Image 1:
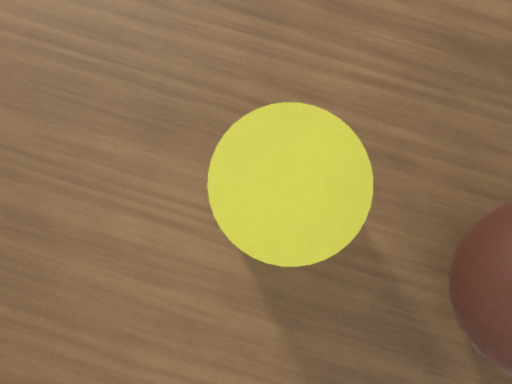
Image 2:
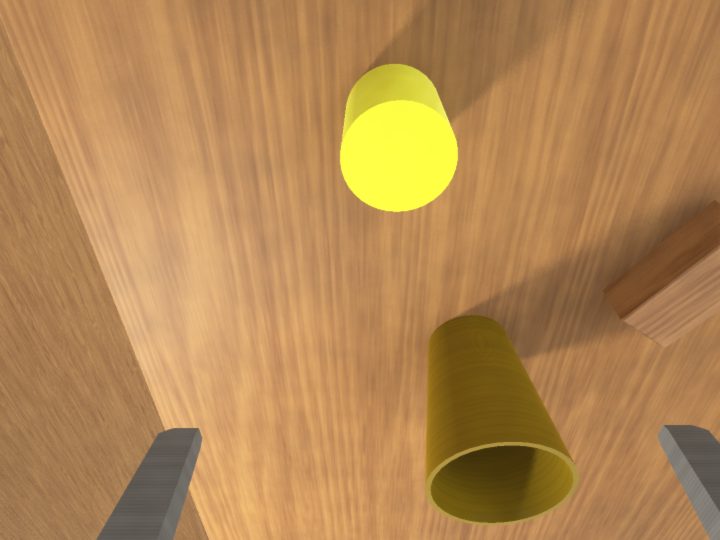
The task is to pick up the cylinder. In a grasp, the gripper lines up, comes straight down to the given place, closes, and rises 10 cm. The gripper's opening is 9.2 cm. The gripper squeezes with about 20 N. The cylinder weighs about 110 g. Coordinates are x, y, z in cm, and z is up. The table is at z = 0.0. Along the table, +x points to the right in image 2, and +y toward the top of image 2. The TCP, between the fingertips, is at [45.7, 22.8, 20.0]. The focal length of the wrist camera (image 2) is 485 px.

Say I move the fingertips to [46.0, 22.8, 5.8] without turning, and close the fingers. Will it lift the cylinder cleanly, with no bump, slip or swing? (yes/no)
yes

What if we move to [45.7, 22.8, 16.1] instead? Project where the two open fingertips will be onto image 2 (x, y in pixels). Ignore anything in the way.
[241, 309] and [588, 304]

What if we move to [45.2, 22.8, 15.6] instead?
[225, 297] and [561, 292]

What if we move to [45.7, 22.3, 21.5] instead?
[182, 523] and [692, 523]

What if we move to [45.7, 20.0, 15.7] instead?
[256, 370] and [559, 367]

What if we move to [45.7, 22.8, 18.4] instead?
[219, 375] and [626, 371]

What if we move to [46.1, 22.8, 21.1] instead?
[203, 487] and [713, 485]

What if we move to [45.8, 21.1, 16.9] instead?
[246, 373] and [584, 370]
